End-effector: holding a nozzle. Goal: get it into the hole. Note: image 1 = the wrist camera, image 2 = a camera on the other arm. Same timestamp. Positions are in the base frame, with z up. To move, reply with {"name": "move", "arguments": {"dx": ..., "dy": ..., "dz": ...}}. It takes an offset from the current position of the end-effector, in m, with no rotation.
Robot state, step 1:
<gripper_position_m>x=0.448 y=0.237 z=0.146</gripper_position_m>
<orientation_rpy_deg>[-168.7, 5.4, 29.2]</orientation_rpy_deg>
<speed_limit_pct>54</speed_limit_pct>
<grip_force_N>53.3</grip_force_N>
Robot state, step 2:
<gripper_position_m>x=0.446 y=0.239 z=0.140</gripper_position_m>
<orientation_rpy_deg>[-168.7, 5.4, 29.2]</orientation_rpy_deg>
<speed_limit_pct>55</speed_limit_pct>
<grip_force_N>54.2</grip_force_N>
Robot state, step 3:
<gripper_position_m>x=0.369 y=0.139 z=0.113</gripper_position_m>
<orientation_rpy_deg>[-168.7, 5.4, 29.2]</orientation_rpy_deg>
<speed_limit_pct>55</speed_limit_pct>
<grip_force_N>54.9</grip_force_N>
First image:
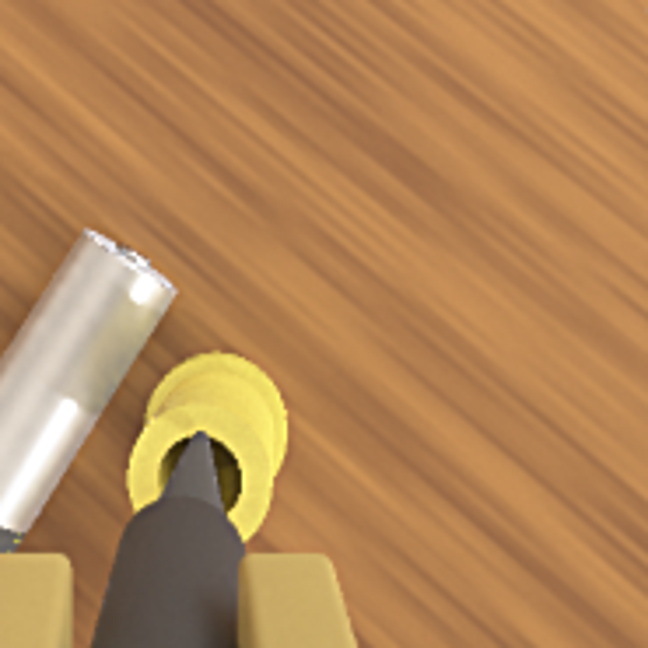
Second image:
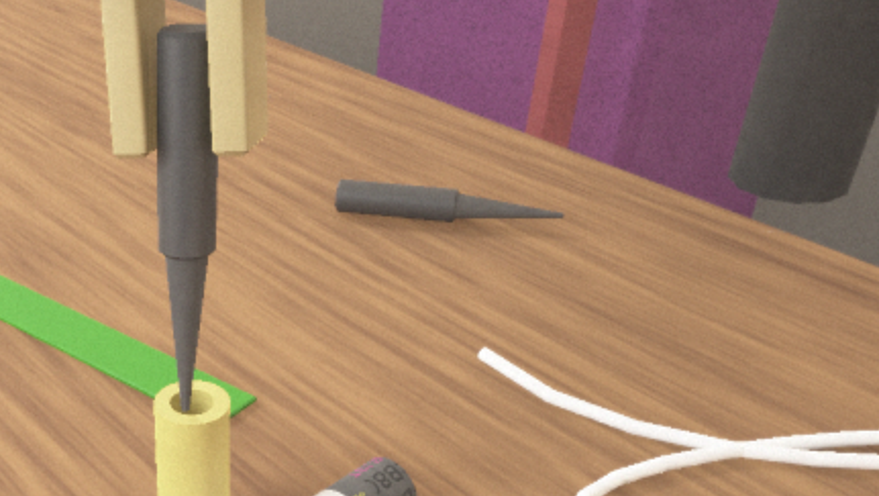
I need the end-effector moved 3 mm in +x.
{"name": "move", "arguments": {"dx": 0.003, "dy": 0.000, "dz": 0.000}}
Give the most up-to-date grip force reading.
54.9 N
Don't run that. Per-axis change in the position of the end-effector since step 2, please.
x=-0.077 y=-0.100 z=-0.027
